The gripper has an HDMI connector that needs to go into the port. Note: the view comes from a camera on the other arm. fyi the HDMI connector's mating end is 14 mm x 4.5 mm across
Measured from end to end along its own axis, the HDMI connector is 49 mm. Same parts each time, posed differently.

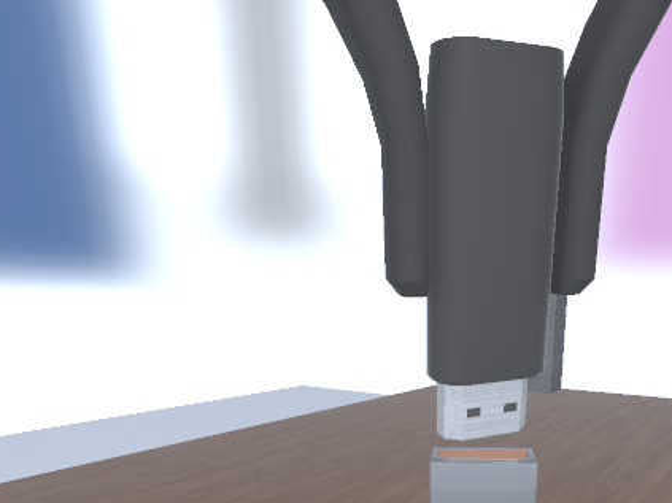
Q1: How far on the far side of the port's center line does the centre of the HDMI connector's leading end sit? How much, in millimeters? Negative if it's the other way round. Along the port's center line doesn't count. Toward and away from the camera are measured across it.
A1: -1.9

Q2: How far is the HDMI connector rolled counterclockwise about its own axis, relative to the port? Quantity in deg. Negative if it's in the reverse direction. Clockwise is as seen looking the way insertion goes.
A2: 26.0

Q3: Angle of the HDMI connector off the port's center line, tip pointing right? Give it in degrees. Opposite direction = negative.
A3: -0.2

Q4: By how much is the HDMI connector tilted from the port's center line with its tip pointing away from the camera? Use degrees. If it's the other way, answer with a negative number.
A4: 1.4

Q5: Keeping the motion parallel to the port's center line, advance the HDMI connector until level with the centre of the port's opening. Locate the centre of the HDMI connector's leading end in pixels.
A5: (483, 459)

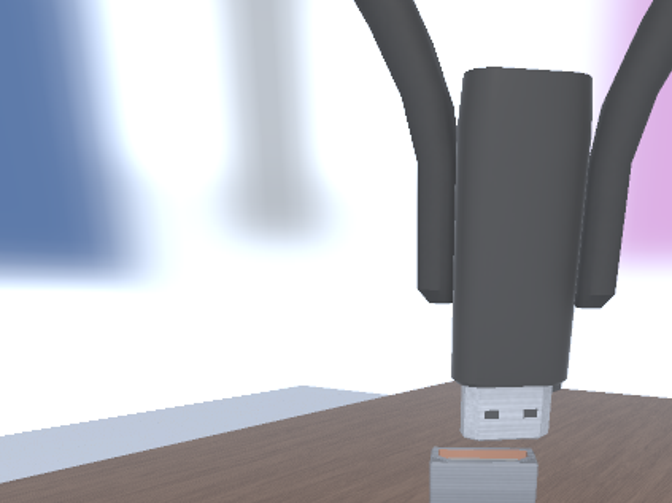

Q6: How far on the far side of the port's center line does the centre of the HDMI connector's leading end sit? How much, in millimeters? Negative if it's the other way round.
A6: 2.0

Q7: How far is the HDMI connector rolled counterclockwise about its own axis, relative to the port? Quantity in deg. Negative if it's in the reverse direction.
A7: 11.5

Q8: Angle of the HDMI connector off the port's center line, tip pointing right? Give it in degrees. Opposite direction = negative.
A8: -0.8

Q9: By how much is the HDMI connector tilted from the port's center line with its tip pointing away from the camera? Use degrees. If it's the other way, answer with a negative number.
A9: -0.4

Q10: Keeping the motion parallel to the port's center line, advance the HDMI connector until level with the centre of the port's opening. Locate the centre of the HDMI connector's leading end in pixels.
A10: (504, 451)
